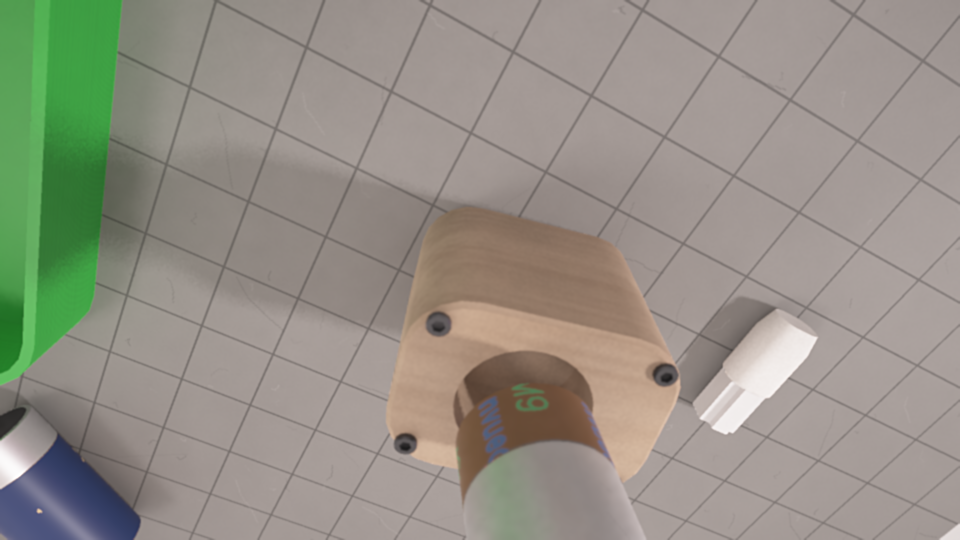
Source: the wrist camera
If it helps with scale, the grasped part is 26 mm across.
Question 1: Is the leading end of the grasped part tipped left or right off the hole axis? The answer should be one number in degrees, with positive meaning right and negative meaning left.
-7
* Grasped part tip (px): (525, 438)
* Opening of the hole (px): (523, 408)
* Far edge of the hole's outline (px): (528, 460)
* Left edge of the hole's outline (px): (453, 414)
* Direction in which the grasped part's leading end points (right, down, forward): [-0.12, -0.45, 0.88]
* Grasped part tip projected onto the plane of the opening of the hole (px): (522, 407)
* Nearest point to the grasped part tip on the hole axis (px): (526, 440)
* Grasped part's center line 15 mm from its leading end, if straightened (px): (531, 503)
